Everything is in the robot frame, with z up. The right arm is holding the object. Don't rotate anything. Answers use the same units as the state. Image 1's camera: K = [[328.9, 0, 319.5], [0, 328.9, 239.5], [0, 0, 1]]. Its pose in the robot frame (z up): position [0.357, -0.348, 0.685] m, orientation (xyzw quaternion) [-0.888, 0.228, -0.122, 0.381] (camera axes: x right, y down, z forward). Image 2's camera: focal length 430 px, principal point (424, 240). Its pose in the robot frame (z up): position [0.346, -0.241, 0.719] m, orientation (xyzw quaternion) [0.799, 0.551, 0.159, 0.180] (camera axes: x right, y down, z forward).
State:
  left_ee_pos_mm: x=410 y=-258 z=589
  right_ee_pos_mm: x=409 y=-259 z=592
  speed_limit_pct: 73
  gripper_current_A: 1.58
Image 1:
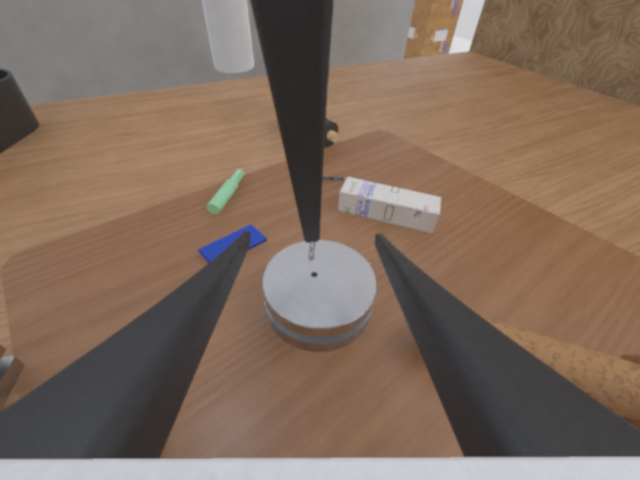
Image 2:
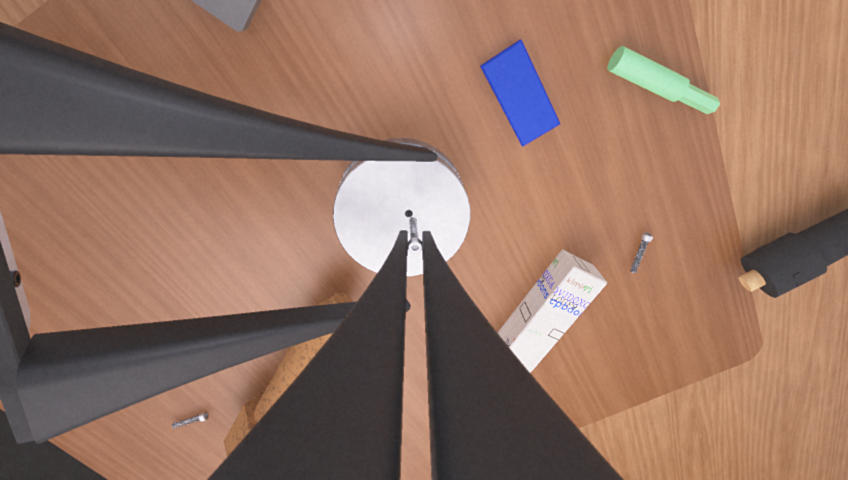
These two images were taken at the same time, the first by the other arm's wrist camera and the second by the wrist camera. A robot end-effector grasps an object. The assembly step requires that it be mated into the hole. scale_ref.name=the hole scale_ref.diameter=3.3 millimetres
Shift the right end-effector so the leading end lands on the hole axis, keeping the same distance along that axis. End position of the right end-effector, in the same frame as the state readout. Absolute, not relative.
x=410 y=-261 z=592
